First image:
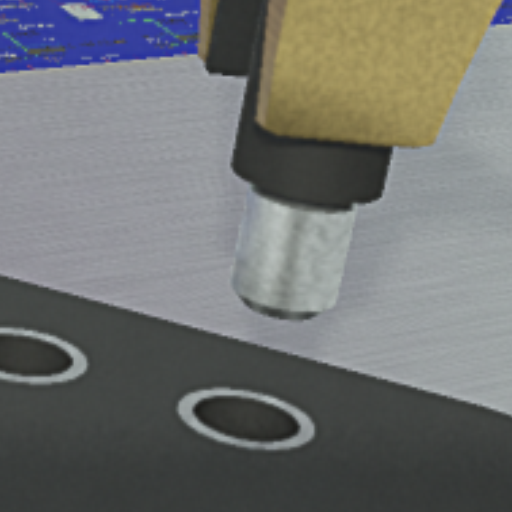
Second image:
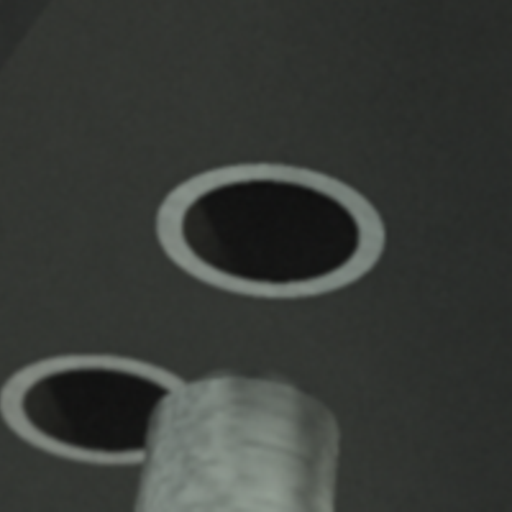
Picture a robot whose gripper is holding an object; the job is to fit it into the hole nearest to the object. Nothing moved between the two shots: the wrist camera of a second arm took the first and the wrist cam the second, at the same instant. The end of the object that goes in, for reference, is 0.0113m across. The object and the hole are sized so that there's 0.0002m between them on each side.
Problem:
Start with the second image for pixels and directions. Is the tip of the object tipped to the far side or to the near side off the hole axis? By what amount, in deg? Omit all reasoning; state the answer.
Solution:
far side, 1°
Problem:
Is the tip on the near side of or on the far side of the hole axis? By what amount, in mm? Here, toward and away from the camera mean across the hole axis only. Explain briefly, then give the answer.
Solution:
The second image: tip at (248, 404), hole at (270, 232)
The first image: tip at (279, 305), hole at (246, 418)
Let g be the gap along the axis, d the offset away from the second image's camera, and s the offset to the right in the second image
s ≈ -0.1 mm
In the second image it looks 10.2 mm out along the axis: 0.82 g + 0.57 d = 10.2
In the first image it looks 1.1 mm across the axis (right is positive): -0.98 d + 0.21 s = 1.1
Solving: g = 13.2 mm, d = -1.1 mm
Answer: near side, 1.1 mm
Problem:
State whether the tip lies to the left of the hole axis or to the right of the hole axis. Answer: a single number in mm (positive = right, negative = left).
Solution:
-0.1
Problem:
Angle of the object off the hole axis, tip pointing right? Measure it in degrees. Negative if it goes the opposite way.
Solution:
0
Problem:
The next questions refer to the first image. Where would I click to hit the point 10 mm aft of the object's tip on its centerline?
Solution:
(298, 215)
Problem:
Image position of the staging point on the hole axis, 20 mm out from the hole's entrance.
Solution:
(281, 242)
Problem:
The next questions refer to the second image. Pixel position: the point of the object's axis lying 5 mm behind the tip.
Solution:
(238, 480)
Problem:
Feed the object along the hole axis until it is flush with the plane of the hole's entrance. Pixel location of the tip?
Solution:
(270, 222)
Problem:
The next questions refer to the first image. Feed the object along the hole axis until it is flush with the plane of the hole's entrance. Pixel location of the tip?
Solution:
(256, 419)
